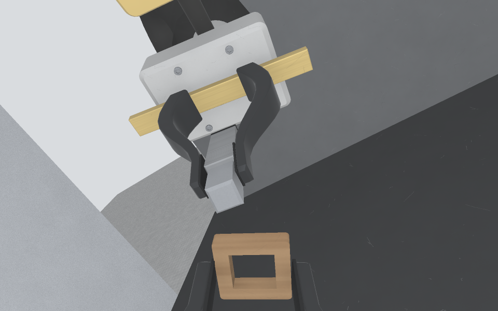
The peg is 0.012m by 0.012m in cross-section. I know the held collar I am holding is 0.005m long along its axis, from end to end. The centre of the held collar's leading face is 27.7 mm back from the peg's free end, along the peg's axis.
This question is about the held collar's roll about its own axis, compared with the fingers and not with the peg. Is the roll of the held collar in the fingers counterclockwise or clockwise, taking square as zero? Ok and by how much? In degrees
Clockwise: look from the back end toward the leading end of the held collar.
5° counterclockwise

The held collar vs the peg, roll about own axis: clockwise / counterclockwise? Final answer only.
clockwise

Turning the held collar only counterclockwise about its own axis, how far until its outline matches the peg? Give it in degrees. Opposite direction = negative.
17

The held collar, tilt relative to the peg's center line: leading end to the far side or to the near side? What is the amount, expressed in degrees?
4° to the near side

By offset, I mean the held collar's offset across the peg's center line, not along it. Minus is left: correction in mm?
-10.5 mm

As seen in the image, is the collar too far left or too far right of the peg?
Too far right

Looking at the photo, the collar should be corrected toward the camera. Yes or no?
Yes

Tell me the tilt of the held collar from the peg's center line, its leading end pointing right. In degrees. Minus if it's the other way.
6

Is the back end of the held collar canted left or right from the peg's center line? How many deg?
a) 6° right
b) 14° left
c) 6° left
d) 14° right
c
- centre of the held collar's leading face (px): (253,261)
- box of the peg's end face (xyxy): [208, 183, 240, 211]
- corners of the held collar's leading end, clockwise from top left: (213,233), (288,231), (291,287), (222,288)
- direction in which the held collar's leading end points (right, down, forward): [0.07, -0.43, 0.90]
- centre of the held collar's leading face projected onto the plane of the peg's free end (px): (250,216)
